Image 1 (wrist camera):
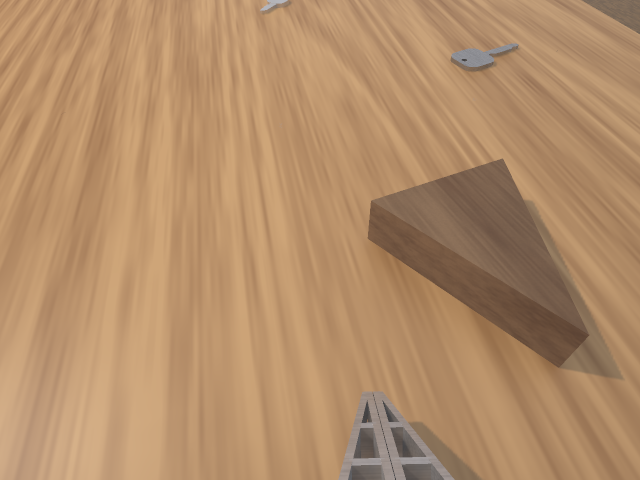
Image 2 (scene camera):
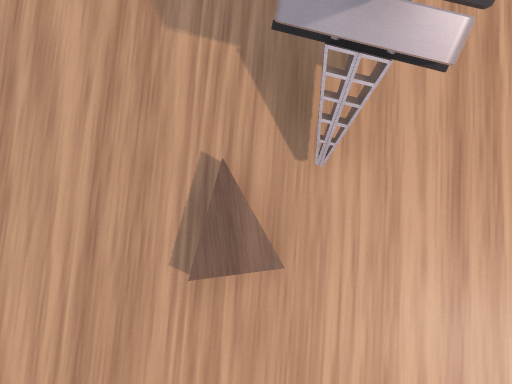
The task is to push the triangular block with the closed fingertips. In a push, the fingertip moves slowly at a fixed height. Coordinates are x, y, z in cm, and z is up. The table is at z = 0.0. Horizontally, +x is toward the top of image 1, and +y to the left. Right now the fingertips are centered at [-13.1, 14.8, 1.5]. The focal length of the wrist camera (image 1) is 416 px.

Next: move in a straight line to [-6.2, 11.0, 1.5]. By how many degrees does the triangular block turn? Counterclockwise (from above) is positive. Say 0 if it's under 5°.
-15

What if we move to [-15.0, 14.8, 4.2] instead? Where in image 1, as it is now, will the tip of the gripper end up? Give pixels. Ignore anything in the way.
[386, 435]

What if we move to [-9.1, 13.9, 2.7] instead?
[389, 273]

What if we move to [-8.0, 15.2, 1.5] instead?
[352, 269]

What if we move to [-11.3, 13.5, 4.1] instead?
[416, 304]
